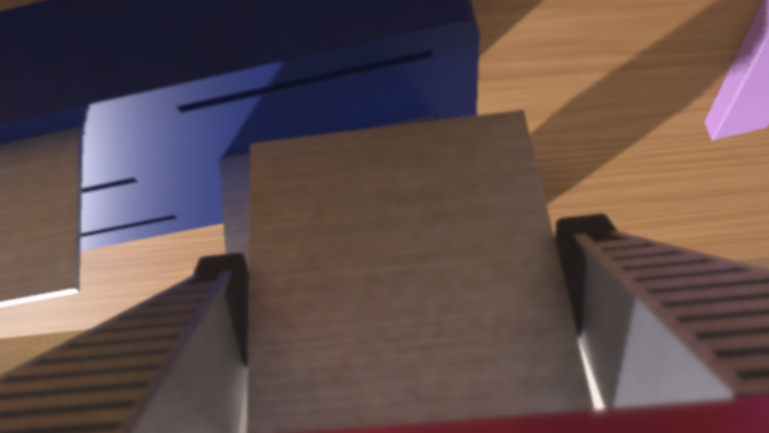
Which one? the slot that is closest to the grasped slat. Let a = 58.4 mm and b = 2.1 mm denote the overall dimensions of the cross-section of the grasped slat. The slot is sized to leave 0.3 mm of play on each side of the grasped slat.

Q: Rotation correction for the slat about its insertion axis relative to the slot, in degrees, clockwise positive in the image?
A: -4

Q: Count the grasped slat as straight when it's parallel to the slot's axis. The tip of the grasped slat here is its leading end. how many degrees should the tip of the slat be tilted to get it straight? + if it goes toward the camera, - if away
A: +7°

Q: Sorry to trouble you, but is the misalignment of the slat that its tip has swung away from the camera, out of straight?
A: Yes

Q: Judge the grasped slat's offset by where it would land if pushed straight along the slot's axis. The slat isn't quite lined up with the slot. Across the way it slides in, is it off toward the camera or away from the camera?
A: toward

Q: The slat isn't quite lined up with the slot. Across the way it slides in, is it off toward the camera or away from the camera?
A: toward

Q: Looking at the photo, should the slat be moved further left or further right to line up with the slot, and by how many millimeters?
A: Further left, 16.5 mm

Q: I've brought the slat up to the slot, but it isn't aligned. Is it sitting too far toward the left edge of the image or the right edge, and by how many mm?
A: The right edge, 16.5 mm

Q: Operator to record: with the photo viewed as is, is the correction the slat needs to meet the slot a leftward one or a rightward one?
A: Leftward

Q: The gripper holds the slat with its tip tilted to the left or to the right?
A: The tip is tilted to the right.
